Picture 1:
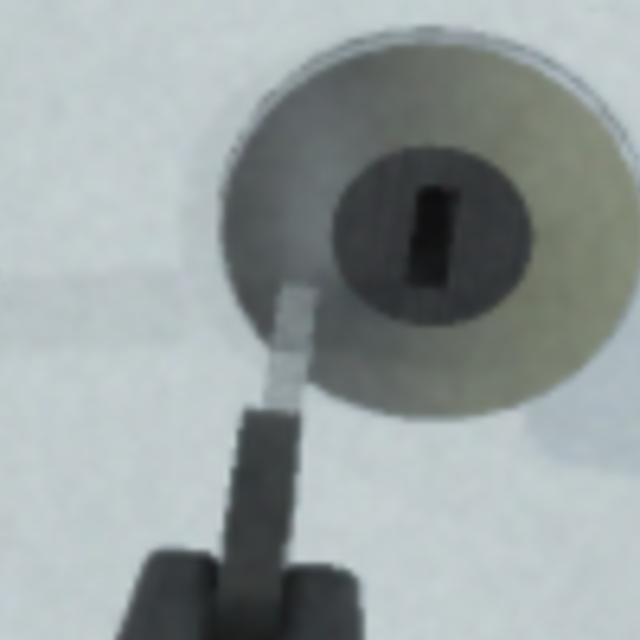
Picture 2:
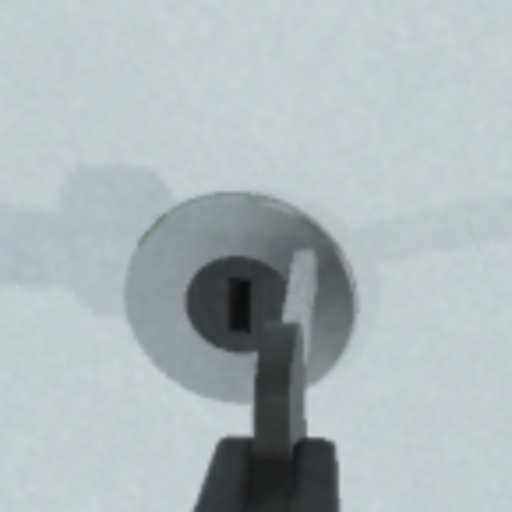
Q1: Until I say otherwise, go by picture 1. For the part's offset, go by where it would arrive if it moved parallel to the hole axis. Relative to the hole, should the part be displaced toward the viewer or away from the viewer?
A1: Toward the viewer

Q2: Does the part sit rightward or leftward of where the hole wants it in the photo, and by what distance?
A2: Leftward, 7.9 mm

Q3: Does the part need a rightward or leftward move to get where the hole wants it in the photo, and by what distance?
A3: Rightward, 7.9 mm
